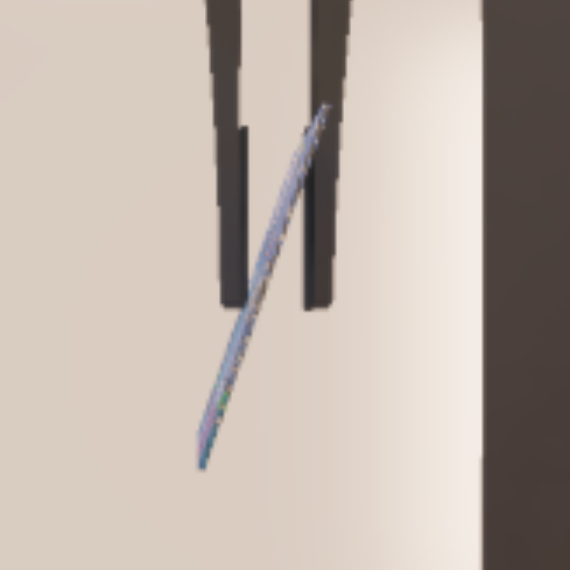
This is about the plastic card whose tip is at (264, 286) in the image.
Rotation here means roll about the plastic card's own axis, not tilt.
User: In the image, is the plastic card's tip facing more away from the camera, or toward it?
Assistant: Toward
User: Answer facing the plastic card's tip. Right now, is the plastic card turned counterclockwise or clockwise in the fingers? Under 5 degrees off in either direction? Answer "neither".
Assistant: Clockwise
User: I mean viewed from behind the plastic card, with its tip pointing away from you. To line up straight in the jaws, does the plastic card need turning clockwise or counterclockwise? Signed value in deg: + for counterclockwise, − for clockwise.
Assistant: -19
